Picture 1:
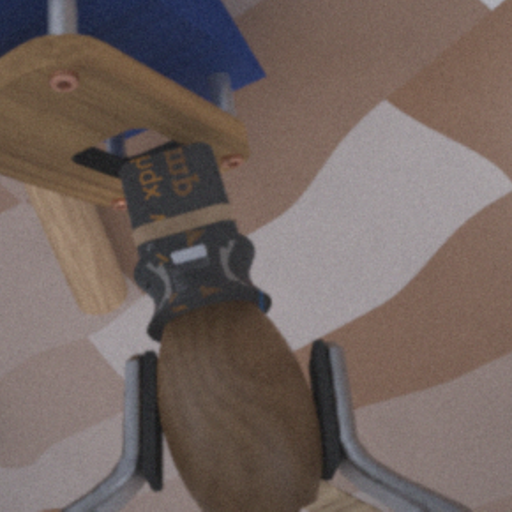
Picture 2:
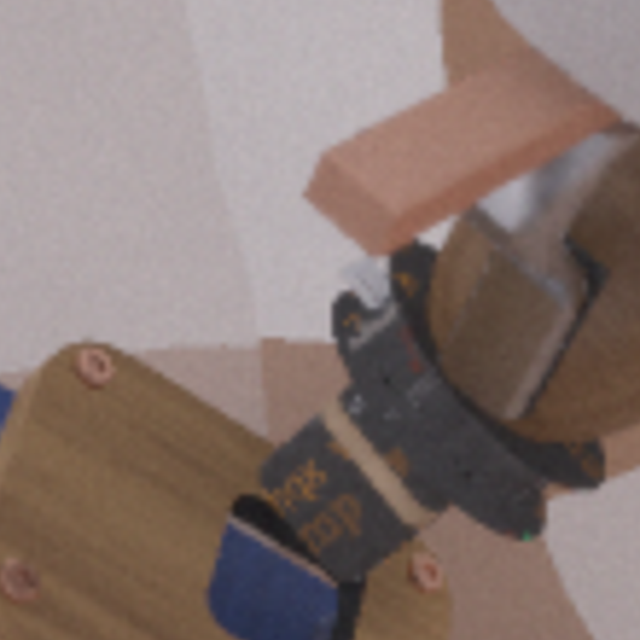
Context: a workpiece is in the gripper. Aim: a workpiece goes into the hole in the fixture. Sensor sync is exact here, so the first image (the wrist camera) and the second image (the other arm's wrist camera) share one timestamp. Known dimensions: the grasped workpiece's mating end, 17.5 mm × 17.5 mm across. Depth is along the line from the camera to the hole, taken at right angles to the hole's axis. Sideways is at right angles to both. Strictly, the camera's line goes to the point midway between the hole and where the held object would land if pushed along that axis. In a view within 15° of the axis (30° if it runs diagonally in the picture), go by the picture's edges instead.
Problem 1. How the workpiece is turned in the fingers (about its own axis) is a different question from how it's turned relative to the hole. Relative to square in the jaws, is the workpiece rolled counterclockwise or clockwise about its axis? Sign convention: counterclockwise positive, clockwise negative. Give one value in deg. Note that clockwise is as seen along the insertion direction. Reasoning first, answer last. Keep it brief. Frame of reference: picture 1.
Across its tip, its midline runs from (127, 183) to (211, 160)
Square in the fingers, that would run from (126, 182) to (211, 160)
So it's rolled about 2° counterclockwise
Answer: 2

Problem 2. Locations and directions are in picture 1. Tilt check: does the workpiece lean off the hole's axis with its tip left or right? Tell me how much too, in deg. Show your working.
Tip at (169, 171)
50 mm back along its center line: (243, 432)
If it were straight, that would be at (204, 441)
The difference has a component of 38.2 px right
At about 6.07 px/mm, that's 38.2 / 6.07 = 6.3 mm
Its rear end leans asin(6.3 / 50) = 7° that way, so its tip points left
Answer: left, 7°

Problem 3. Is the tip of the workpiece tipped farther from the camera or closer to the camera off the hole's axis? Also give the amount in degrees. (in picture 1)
farther, 5°

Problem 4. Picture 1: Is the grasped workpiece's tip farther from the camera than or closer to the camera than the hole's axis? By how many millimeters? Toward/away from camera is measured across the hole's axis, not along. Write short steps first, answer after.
Picture 1: tip at (169, 171), hole at (133, 156)
Picture 2: tip at (331, 507), hole at (288, 590)
Let g be the gap along the axis, d the offset away from picture 1's camera, and s the offset to the right in picture 1
s ≈ 6.7 mm
In picture 1 it looks 3.6 mm out along the axis: 0.91 g + 0.41 d - 0.01 s = 3.6
In picture 2 it looks -5.0 mm across the axis (down is positive): 1.0 d + 0.08 s = -5.0
Solving: g = 6.5 mm, d = -5.5 mm
Answer: closer, 5.5 mm

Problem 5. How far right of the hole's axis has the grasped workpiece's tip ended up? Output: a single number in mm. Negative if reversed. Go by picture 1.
6.7

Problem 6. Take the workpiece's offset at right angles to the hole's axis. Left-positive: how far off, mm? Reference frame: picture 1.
-6.7 mm

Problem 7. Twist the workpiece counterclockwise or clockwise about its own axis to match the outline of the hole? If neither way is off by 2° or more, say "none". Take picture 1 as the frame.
counterclockwise
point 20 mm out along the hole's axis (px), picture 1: (143, 252)
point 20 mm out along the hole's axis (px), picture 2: (392, 517)
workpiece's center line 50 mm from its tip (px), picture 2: (620, 256)
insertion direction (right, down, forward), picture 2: [-0.60, 0.46, 0.66]
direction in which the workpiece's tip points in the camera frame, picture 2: [-0.62, 0.56, 0.55]
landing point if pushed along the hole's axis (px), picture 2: (299, 530)
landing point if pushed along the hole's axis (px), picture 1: (165, 141)

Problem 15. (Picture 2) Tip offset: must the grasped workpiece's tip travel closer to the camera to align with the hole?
yes

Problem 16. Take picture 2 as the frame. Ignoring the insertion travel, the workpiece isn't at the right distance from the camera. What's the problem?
It's too far from the camera.

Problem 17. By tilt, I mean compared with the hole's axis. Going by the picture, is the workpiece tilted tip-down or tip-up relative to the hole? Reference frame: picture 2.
tip-down

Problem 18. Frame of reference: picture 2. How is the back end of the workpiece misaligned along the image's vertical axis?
Tilted up
